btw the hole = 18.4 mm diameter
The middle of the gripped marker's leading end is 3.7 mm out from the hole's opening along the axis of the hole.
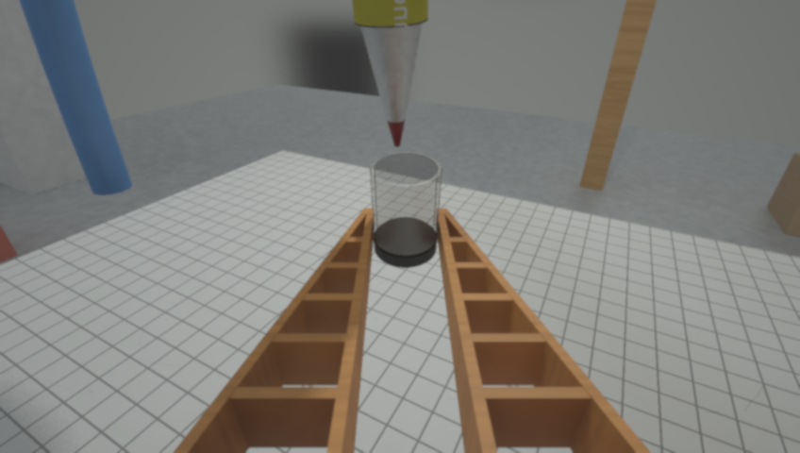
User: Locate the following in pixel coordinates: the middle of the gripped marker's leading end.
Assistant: (397, 145)
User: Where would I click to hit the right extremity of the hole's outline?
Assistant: (437, 167)
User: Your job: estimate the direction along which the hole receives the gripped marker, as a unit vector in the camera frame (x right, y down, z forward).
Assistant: [0.00, 0.79, 0.61]
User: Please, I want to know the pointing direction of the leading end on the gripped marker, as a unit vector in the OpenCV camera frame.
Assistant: [0.04, 0.80, 0.60]
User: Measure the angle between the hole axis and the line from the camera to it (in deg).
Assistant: 61°
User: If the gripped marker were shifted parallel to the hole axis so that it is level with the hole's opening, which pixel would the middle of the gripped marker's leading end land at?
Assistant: (397, 156)
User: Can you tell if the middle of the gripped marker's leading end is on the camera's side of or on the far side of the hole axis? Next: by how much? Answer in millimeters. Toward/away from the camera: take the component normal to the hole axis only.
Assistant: far side, 6.6 mm
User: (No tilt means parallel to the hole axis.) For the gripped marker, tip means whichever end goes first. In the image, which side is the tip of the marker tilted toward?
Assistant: Right
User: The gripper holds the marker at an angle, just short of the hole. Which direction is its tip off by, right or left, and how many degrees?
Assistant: Right, 2 degrees
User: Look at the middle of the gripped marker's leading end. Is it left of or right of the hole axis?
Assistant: left
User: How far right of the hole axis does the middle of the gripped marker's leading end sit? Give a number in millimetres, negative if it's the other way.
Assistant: -2.5
